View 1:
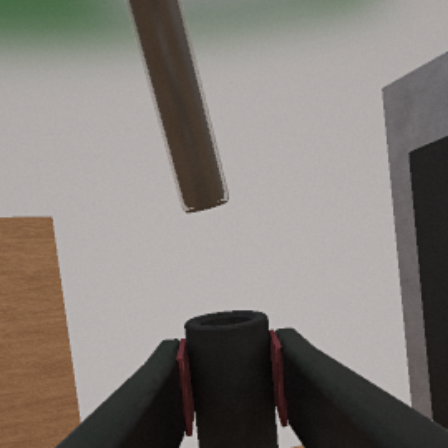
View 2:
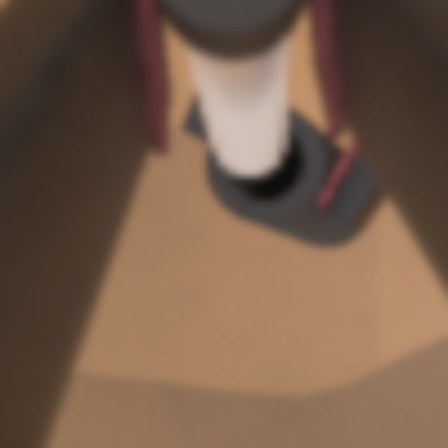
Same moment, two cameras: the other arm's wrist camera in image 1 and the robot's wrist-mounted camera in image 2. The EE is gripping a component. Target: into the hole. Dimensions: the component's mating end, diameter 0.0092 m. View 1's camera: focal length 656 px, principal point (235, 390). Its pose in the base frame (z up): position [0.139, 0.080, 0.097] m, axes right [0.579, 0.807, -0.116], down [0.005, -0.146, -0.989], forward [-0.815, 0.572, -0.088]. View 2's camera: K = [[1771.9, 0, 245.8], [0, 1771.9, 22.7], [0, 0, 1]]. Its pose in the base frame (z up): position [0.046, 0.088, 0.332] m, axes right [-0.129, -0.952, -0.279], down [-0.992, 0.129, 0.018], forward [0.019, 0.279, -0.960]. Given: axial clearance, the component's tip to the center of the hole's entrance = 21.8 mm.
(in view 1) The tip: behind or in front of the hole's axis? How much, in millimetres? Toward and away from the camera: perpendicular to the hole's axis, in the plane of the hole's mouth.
in front, 1.4 mm
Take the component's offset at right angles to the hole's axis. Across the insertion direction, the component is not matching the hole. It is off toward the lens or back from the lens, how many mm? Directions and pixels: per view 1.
Toward the lens, 1.4 mm.
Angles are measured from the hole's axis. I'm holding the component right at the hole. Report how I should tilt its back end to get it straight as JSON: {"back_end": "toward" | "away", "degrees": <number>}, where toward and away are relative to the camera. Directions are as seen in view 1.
{"back_end": "away", "degrees": 5}
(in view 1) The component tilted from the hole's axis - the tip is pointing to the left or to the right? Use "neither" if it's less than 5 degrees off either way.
right
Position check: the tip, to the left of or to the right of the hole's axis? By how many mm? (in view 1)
left, 1.5 mm
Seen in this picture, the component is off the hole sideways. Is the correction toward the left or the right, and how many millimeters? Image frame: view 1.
Toward the right, 1.5 mm
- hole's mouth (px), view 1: (225, 318)
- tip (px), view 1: (206, 206)
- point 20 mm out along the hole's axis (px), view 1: (215, 215)
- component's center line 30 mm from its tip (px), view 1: (161, 30)
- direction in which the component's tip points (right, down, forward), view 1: [0.24, 0.89, 0.39]
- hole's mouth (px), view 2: (264, 162)
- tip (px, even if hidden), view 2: (248, 139)
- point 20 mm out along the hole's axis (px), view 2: (235, 145)
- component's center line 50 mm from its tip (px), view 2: (242, 74)
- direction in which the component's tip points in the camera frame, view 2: [0.01, 0.19, 0.98]
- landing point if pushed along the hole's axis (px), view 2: (279, 158)
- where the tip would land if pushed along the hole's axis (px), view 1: (218, 320)
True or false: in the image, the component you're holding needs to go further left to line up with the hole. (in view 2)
True
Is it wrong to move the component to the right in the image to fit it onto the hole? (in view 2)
Yes
